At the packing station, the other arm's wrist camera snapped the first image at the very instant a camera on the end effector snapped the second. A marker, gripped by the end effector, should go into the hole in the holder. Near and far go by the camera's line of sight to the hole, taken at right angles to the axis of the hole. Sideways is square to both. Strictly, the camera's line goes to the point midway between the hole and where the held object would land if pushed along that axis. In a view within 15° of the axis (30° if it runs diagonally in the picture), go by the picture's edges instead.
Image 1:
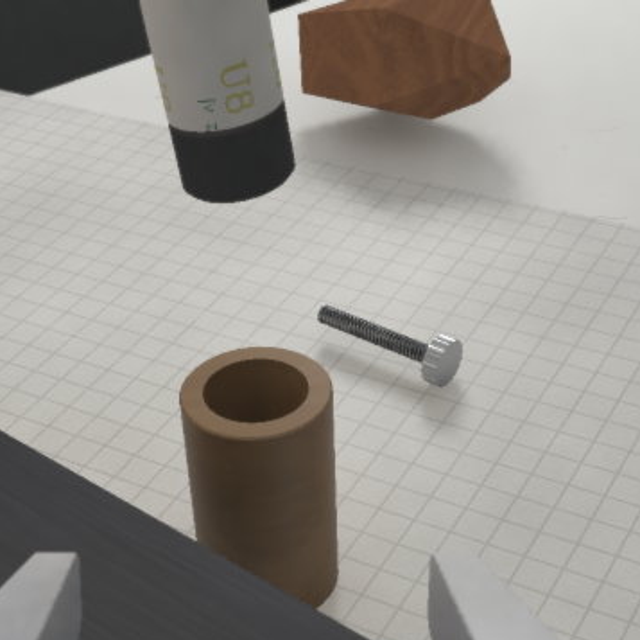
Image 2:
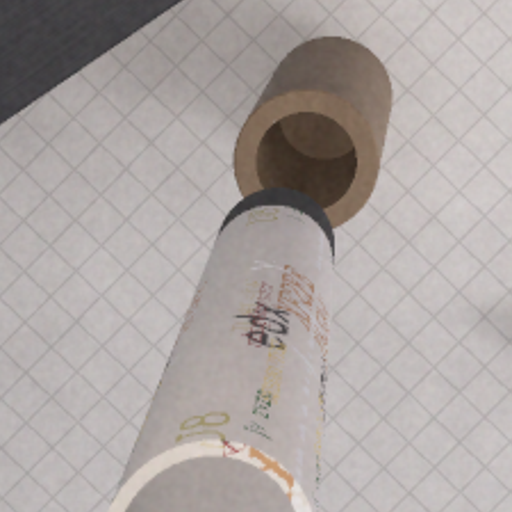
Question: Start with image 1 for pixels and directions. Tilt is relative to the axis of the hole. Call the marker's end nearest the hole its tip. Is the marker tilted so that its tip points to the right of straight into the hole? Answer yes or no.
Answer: yes
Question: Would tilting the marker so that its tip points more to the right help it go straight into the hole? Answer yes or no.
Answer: no
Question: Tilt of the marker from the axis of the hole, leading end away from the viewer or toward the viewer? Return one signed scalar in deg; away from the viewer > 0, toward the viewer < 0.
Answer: -3
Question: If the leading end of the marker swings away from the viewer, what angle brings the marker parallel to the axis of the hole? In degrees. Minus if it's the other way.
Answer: 3
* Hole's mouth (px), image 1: (255, 389)
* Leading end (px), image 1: (239, 179)
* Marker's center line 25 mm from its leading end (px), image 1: (209, 29)
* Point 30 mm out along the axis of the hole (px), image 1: (245, 248)
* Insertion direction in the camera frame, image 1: [0.06, 0.76, 0.65]
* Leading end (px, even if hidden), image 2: (276, 245)
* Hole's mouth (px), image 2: (306, 162)
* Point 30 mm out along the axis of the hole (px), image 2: (285, 217)
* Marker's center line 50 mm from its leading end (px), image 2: (251, 356)
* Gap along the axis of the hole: 42.9 mm
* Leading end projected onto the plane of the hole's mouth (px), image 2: (307, 162)
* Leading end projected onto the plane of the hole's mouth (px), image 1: (255, 389)
